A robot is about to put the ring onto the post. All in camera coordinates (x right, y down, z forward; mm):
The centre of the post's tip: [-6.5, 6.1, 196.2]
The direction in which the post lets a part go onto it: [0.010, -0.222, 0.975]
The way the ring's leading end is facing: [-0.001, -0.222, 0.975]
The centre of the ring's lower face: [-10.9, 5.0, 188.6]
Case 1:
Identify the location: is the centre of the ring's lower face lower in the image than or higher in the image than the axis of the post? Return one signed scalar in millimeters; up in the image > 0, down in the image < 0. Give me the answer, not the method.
2.7
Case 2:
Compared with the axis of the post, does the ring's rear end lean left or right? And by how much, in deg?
right, 1°
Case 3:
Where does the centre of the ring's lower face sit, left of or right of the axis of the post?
left
